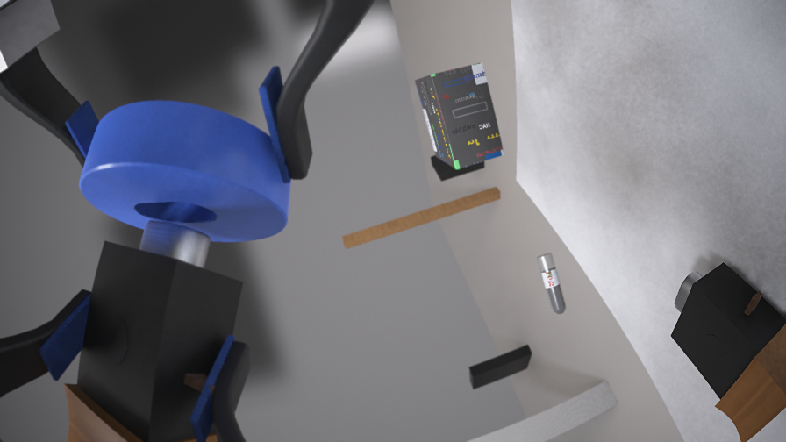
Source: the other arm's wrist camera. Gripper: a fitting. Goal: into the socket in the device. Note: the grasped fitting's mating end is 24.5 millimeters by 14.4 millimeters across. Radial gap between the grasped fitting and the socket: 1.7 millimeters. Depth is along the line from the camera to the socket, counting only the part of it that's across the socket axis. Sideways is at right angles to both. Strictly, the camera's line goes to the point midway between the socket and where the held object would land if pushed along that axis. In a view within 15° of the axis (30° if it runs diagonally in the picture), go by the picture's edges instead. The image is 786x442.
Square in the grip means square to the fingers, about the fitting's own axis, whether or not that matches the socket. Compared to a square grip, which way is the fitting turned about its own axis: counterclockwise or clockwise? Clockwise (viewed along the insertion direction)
Counterclockwise
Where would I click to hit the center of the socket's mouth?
(174, 213)
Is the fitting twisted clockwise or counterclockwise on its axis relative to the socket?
Counterclockwise
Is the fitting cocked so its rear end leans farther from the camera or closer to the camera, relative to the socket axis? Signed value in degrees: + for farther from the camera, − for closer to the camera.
+6
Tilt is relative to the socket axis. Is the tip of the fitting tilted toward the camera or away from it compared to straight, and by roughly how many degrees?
Toward the camera, 6°
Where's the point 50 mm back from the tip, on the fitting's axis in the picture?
(145, 392)
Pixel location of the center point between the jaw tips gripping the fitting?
(160, 326)
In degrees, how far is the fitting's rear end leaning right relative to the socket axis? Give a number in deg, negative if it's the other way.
-8
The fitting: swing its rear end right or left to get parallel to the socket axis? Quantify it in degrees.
Right, 8°
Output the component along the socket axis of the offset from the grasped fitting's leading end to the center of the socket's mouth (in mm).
4.6 mm
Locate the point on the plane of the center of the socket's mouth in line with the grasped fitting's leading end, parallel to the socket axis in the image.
(180, 214)
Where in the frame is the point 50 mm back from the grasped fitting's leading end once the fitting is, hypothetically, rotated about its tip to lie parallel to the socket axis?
(167, 400)
